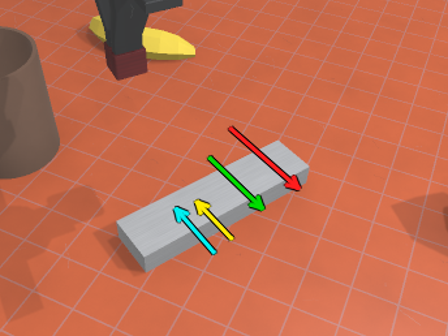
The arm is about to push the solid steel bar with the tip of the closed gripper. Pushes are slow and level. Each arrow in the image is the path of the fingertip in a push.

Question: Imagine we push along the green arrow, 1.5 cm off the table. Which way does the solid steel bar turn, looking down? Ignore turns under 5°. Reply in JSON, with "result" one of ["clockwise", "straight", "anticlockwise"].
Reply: {"result": "clockwise"}
